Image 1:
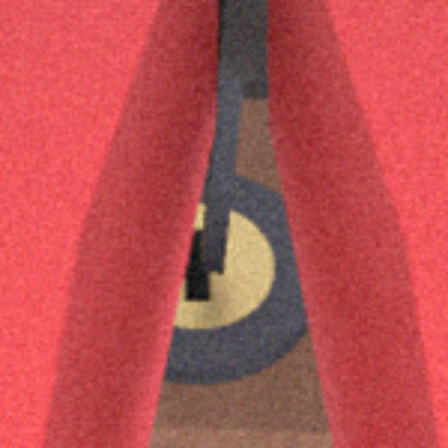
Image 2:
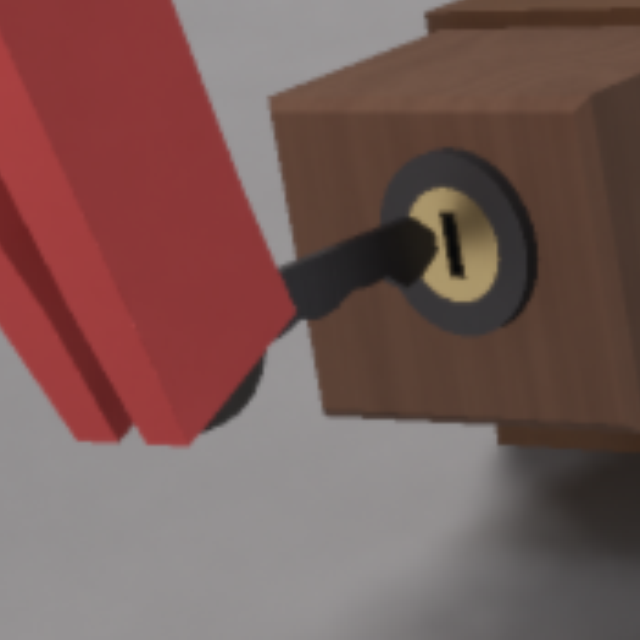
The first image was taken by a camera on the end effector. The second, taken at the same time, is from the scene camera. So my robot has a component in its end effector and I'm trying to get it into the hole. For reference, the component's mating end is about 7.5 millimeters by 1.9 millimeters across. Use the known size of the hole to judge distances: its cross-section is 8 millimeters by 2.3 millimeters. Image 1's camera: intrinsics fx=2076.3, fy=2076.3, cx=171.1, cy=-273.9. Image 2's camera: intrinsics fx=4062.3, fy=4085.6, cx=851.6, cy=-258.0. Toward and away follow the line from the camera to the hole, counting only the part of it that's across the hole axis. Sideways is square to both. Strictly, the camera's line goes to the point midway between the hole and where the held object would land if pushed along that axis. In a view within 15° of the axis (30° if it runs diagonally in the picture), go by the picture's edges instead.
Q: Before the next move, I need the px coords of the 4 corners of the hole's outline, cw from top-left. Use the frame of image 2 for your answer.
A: (439, 211), (454, 211), (466, 278), (450, 278)

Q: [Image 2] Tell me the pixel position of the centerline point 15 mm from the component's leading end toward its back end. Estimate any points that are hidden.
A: (341, 278)

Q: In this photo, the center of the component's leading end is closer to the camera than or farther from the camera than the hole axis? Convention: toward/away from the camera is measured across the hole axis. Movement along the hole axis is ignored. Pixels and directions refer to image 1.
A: Closer

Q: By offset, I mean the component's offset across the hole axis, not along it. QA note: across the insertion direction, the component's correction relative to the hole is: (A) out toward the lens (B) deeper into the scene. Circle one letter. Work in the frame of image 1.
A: B

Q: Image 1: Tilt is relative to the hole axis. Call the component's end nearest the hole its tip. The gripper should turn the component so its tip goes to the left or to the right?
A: So the tip goes to the right.

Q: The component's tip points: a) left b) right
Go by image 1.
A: a

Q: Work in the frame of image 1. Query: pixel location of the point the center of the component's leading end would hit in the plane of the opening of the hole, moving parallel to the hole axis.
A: (211, 274)

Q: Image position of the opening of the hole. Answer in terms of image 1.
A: (197, 264)

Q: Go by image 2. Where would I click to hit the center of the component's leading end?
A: (431, 241)

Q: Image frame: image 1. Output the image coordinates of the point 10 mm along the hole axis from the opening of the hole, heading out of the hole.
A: (200, 191)

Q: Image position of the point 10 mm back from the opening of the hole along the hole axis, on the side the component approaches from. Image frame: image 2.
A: (396, 270)

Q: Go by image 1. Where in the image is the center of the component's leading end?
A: (212, 259)

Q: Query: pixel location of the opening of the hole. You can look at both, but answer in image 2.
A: (452, 244)

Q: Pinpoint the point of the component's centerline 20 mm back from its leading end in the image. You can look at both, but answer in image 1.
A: (226, 107)

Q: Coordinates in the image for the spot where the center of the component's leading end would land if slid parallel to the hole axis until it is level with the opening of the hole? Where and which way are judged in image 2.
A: (443, 236)

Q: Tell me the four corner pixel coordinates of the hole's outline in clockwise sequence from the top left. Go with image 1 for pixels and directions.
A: (185, 228), (211, 228), (210, 302), (183, 301)

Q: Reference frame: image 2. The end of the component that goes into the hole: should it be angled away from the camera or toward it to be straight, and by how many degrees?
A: Away from the camera, 2°
